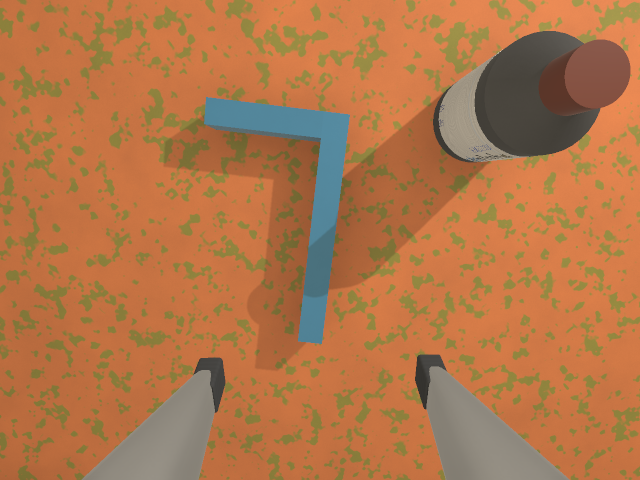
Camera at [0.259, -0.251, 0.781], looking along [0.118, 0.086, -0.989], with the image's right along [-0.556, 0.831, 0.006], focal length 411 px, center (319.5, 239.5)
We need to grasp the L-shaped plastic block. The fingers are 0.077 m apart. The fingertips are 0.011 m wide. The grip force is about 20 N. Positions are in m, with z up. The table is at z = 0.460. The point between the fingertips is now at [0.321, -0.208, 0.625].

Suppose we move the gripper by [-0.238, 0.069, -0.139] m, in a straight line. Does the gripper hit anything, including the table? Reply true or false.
true
